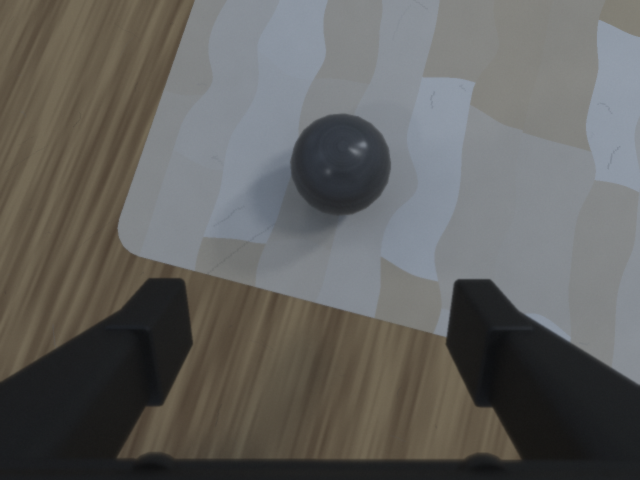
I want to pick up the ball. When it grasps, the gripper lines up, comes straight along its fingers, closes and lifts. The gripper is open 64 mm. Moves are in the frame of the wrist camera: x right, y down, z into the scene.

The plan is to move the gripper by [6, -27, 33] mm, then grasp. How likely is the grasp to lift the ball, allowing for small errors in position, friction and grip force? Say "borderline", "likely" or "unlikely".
unlikely

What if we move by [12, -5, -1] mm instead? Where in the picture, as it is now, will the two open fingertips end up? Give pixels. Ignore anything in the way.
[239, 291] and [501, 292]
